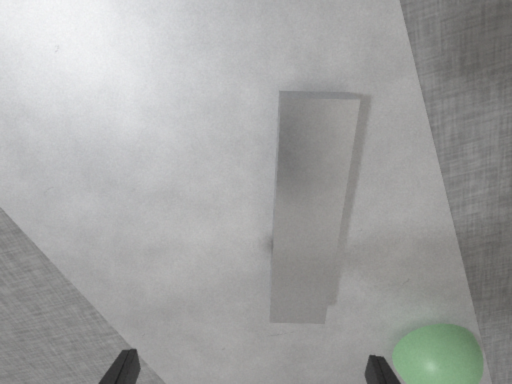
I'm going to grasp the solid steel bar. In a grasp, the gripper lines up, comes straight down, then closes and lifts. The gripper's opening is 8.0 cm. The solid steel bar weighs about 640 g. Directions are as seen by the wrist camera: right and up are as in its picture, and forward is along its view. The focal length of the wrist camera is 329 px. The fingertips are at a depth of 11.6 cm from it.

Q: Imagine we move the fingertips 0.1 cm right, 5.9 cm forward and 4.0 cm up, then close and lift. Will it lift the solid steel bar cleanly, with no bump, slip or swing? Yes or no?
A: No

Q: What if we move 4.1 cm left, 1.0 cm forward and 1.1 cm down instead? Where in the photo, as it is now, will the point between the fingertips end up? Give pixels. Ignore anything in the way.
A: (145, 377)

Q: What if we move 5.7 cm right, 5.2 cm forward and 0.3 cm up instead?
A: (365, 303)

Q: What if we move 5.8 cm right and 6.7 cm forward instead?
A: (357, 299)

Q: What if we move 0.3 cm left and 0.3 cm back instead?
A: (243, 364)
